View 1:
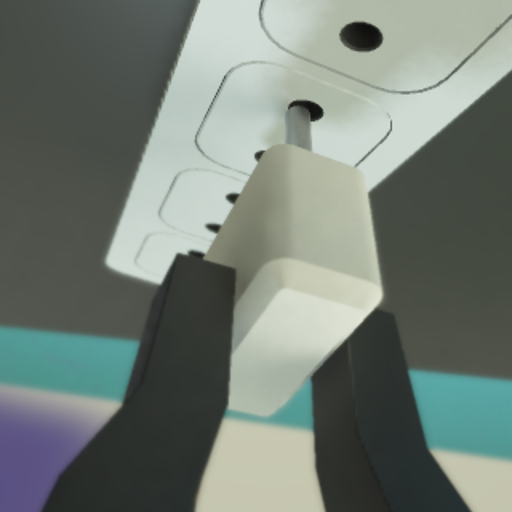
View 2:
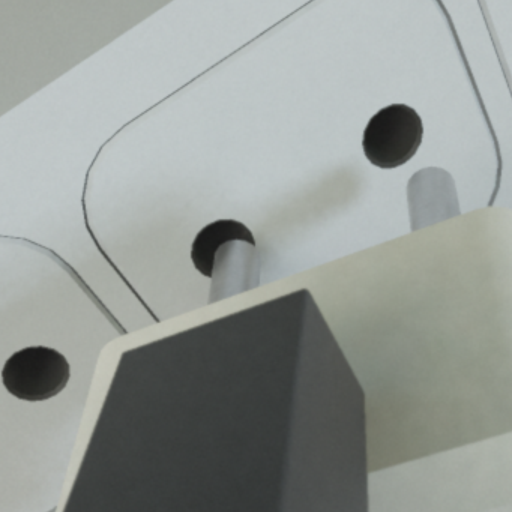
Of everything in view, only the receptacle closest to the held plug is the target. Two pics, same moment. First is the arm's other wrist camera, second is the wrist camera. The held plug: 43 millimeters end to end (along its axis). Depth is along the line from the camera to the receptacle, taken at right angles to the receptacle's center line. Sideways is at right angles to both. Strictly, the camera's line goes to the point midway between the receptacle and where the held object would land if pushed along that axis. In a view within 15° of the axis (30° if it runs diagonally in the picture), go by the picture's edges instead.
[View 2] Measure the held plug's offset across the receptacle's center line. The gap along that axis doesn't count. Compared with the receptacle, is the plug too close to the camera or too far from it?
Too far

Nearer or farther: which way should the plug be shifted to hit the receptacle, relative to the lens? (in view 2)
Nearer

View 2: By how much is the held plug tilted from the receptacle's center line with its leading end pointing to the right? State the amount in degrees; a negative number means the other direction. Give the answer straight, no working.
20

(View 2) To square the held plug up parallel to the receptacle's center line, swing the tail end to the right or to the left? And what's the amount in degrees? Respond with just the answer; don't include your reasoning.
20 degrees right

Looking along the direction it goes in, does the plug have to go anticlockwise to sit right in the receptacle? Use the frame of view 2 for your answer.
Yes

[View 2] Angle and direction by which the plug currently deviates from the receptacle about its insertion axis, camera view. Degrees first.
3° clockwise
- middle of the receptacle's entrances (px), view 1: (286, 136)
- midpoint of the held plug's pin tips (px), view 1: (274, 153)
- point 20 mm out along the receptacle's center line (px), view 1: (264, 233)
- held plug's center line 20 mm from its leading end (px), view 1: (274, 235)
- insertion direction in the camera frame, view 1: [0.20, -0.87, 0.44]
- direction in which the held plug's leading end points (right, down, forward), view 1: [0.00, -0.70, 0.71]
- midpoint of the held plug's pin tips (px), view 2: (331, 222)
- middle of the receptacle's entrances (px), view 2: (307, 193)
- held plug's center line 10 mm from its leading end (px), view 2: (331, 286)
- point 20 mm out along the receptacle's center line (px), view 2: (394, 295)
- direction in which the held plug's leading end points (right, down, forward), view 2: [0.00, -0.68, 0.73]
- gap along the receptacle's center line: 4.2 mm
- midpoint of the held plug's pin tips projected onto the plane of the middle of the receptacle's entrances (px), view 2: (315, 203)
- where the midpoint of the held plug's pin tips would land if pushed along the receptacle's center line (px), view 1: (279, 134)

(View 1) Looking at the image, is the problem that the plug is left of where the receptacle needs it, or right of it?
It's left of it.
